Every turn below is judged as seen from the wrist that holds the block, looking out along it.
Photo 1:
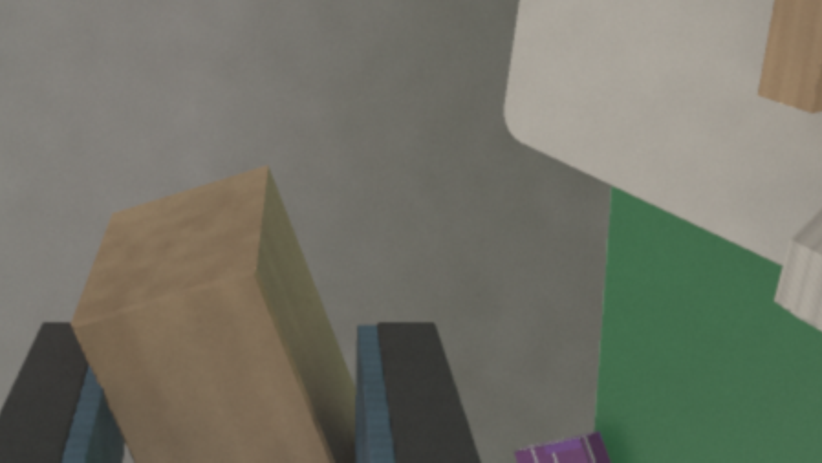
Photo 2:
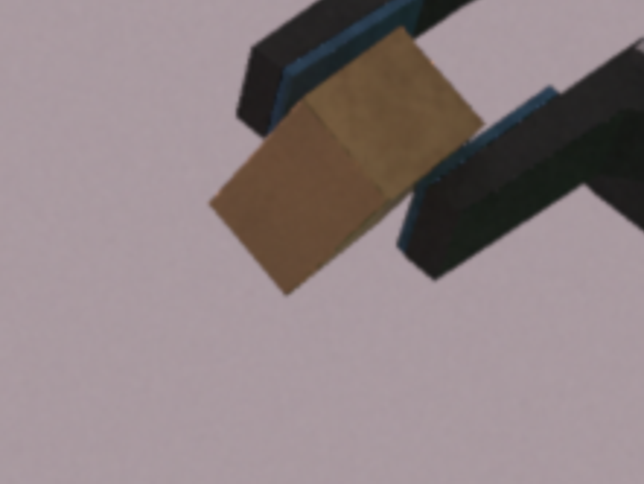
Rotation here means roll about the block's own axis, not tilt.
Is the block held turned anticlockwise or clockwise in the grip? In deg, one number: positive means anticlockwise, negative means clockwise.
20
